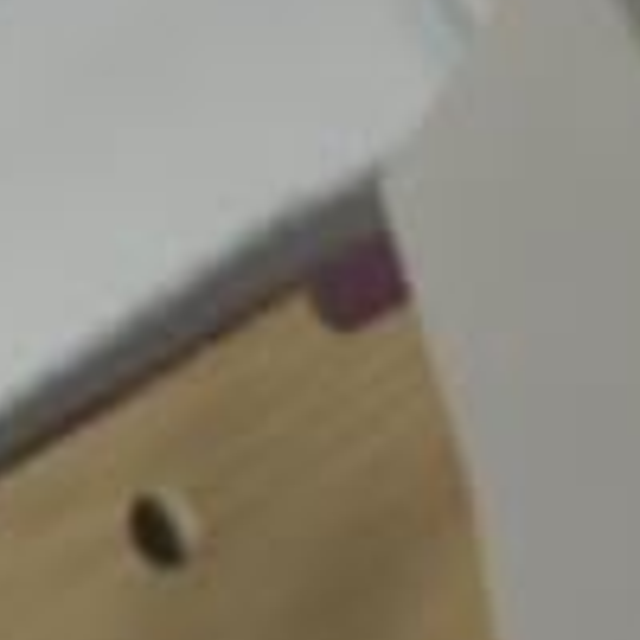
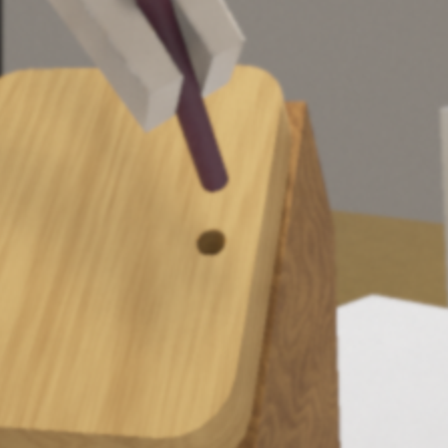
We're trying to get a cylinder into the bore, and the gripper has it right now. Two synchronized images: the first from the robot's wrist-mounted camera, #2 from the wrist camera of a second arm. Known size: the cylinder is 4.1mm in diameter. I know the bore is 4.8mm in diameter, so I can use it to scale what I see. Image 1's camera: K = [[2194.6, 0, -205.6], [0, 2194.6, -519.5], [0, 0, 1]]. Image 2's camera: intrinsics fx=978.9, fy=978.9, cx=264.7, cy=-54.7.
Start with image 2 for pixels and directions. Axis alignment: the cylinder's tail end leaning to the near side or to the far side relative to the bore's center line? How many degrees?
0°
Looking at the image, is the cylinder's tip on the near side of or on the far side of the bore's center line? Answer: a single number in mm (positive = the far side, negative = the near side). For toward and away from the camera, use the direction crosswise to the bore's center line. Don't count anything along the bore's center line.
-7
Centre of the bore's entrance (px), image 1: (162, 529)
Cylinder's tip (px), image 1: (337, 300)
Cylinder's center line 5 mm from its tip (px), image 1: (384, 272)
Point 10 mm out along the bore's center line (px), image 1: (241, 489)
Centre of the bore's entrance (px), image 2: (211, 242)
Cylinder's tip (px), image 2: (214, 180)
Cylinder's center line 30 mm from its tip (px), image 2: (162, 28)
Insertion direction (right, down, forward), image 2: [0.18, 0.76, 0.62]
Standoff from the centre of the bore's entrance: 22 mm
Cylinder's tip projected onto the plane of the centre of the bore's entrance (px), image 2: (245, 269)
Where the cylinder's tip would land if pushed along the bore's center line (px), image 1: (158, 407)
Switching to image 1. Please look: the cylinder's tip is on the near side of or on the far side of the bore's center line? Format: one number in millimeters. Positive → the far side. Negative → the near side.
4
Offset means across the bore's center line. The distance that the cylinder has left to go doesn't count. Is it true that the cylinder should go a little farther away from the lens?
No
